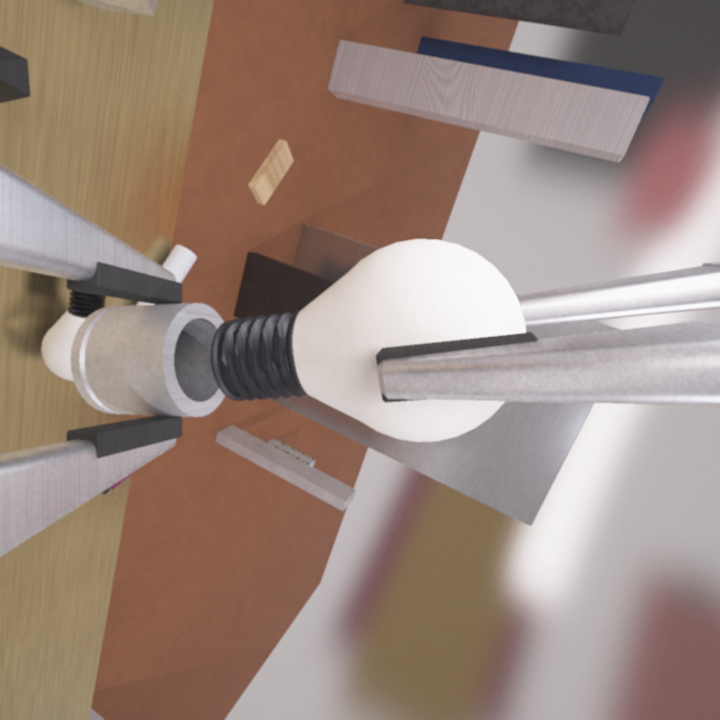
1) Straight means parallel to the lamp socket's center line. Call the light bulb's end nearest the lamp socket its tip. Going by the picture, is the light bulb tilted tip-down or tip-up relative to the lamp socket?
tip-down
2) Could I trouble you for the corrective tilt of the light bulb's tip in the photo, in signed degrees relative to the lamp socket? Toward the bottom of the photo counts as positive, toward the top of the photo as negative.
-5.3°
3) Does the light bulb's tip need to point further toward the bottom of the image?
No
